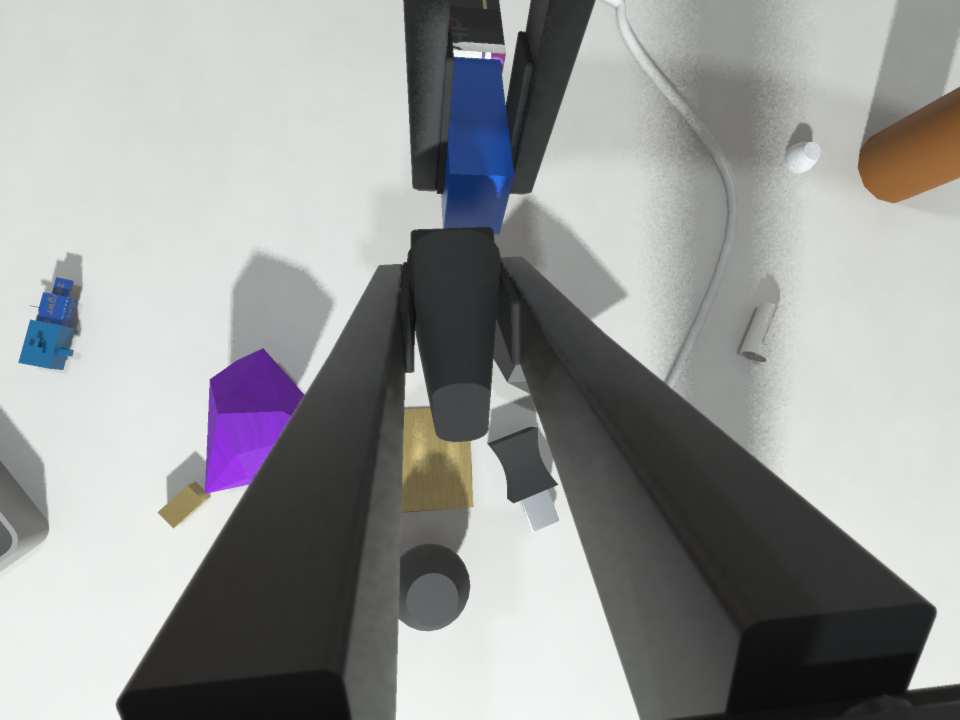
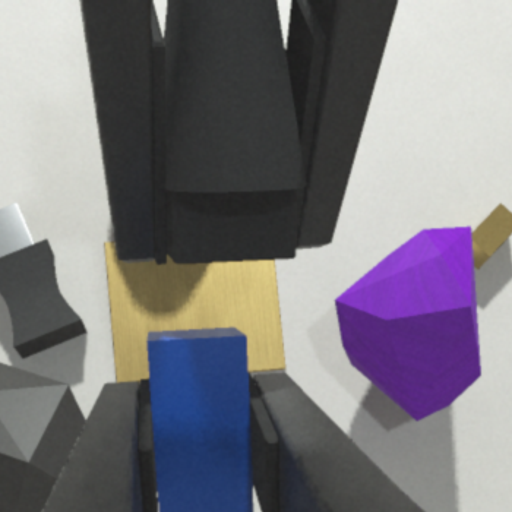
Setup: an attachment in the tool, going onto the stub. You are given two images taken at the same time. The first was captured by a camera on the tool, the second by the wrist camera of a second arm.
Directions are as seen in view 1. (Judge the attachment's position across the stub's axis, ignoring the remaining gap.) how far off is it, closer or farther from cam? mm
farther, 6.6 mm
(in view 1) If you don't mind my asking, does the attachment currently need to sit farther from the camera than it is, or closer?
closer
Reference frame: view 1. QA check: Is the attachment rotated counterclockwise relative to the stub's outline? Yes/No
Yes
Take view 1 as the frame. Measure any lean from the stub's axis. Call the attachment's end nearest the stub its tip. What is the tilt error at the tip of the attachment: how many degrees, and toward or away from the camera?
9° away from the camera
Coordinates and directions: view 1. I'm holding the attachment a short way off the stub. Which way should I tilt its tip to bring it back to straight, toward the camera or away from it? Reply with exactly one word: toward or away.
toward
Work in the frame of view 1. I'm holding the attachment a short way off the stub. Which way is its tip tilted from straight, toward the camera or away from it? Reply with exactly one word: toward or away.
away
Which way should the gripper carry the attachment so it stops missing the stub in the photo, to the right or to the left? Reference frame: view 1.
It should carry it to the right.
